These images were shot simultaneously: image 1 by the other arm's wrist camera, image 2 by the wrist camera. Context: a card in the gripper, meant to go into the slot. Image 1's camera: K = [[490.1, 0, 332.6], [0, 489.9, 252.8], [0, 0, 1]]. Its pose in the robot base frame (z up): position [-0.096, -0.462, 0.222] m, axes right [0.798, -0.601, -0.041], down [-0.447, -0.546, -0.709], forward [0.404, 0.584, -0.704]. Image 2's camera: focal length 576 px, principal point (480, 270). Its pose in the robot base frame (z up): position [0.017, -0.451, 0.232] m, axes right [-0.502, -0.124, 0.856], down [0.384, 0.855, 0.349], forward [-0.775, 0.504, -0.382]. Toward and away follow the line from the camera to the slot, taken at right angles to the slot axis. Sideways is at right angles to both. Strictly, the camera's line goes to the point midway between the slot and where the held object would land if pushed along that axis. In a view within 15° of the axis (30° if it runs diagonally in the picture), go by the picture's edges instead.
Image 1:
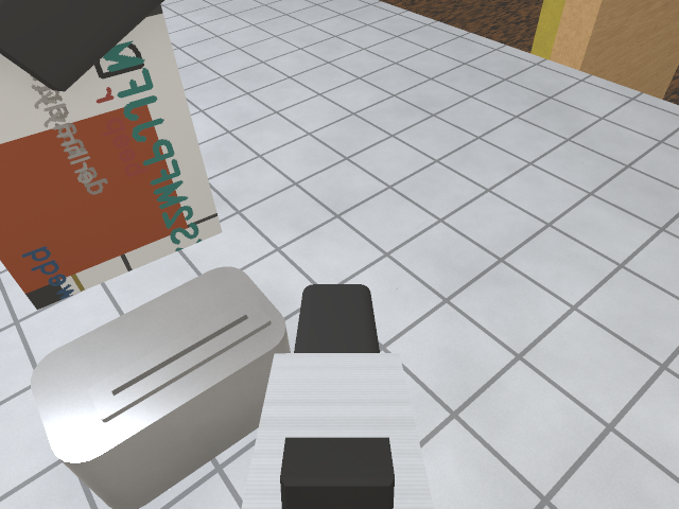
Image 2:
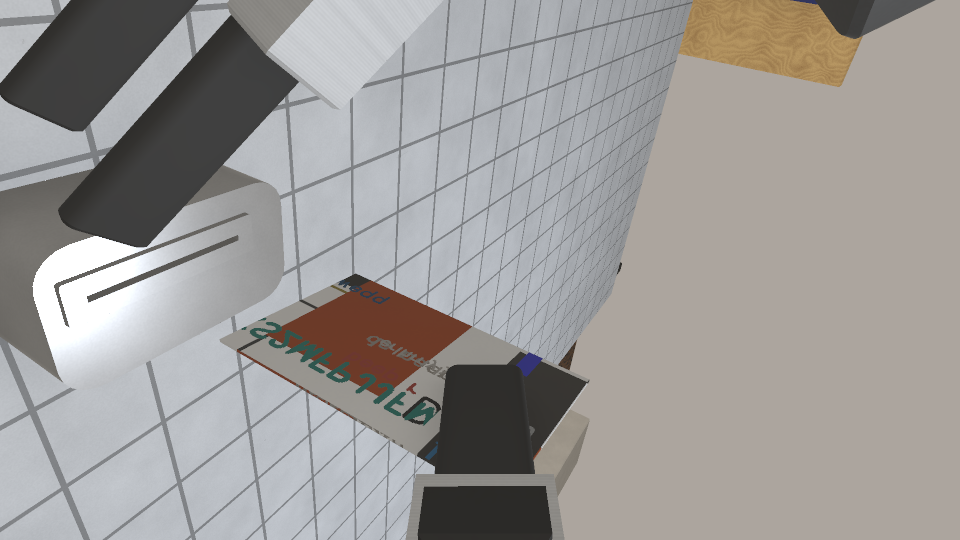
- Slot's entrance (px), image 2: (171, 265)
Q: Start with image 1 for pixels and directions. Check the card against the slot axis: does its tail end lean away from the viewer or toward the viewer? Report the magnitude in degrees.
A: 0°
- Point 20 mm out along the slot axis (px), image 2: (210, 286)
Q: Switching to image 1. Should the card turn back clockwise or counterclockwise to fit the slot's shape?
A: counterclockwise
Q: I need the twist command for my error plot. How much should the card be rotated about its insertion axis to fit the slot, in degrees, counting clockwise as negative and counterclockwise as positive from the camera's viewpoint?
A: 4°
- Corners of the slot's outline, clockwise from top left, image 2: (86, 296), (237, 234), (238, 240), (88, 302)
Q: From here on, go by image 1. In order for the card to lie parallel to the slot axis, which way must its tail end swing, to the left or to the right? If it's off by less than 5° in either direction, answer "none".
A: none
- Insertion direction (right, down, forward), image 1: [0.04, 0.71, 0.70]
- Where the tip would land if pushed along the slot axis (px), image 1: (184, 370)
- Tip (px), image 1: (135, 268)
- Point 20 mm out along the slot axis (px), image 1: (169, 320)
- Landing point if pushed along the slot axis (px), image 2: (176, 243)
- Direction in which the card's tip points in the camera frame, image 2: [-0.86, -0.35, 0.38]
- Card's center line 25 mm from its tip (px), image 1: (103, 200)
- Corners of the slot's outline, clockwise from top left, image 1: (111, 391), (245, 314), (248, 318), (113, 395)
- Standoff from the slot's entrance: 54.9 mm
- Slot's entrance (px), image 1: (184, 352)
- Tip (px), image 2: (295, 303)
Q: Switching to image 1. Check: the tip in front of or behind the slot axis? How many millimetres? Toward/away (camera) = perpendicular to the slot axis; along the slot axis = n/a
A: 7.6 mm in front
